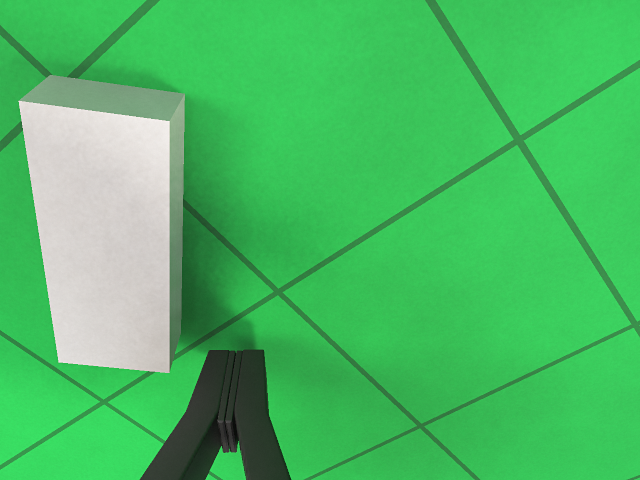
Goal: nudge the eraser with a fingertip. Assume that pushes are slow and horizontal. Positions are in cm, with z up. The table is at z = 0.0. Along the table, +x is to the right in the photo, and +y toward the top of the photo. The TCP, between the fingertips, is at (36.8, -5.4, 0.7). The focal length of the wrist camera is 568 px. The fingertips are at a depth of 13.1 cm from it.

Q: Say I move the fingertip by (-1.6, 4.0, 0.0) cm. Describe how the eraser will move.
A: It slides along with almost no turn.

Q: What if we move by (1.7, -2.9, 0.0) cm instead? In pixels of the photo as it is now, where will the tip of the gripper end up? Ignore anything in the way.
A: (311, 443)
